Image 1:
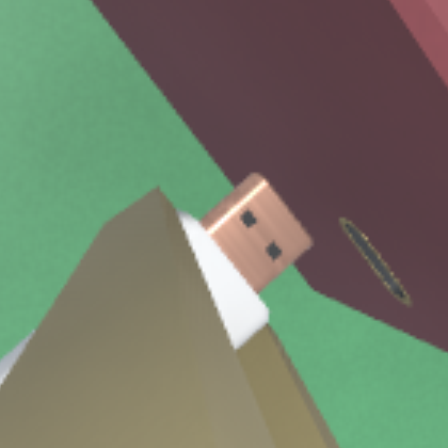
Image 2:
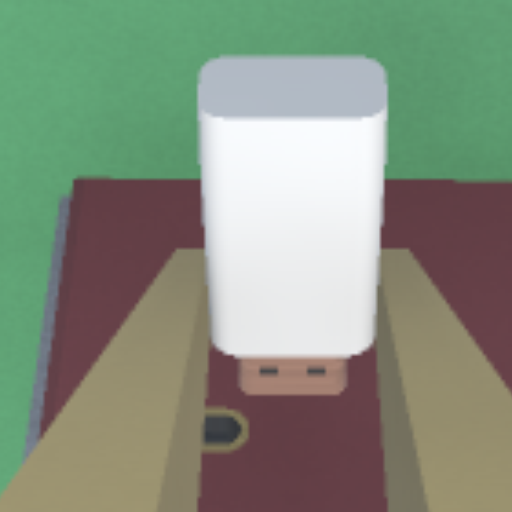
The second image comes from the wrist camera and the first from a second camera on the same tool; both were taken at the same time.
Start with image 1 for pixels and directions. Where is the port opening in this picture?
(375, 261)
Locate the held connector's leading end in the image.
(284, 207)
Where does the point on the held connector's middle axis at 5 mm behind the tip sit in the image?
(241, 246)
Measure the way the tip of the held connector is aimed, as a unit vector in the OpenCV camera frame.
[0.74, -0.66, 0.12]
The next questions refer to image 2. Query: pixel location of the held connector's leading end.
(292, 385)
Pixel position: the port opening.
(185, 430)
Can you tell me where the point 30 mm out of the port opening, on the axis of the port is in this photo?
(165, 151)
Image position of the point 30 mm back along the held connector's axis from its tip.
(292, 94)
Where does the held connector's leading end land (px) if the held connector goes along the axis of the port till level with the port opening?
(292, 408)
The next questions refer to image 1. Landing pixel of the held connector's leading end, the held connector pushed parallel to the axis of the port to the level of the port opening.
(310, 184)
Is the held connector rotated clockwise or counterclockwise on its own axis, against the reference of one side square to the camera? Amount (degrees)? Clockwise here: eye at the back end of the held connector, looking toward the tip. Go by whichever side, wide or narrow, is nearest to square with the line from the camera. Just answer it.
Clockwise, 20 deg
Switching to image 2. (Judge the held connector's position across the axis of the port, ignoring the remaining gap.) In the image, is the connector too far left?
No
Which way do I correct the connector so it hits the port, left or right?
left
